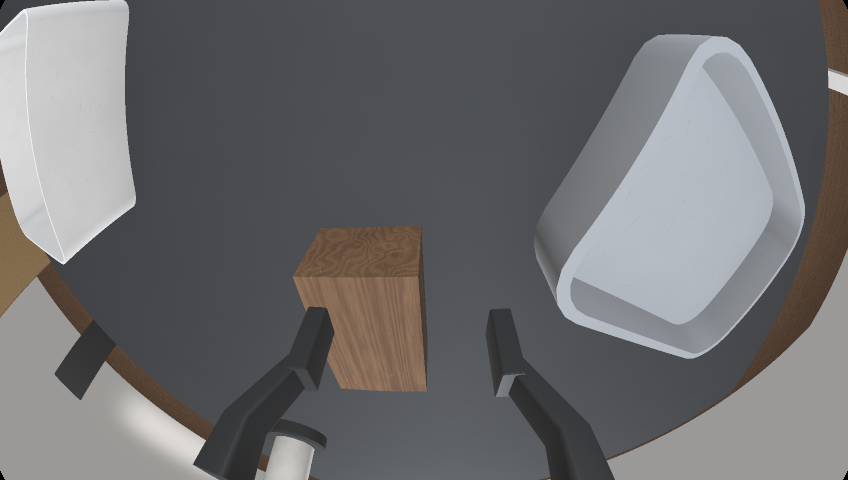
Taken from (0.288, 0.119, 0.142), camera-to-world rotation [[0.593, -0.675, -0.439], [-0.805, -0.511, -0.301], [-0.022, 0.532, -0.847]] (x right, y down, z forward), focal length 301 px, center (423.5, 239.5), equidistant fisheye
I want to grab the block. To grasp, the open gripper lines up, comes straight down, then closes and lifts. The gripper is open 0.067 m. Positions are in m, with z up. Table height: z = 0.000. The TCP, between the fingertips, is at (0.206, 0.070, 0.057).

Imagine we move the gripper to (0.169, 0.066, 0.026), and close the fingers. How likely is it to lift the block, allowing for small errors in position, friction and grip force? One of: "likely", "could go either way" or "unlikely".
could go either way

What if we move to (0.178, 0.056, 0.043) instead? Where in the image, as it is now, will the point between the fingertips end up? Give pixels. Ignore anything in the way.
(400, 342)

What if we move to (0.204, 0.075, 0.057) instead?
(393, 321)

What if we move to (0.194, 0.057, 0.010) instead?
(419, 283)

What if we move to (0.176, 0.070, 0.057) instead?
(371, 354)

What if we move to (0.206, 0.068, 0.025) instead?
(415, 276)

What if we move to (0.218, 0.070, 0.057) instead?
(424, 307)

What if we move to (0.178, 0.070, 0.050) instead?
(376, 342)
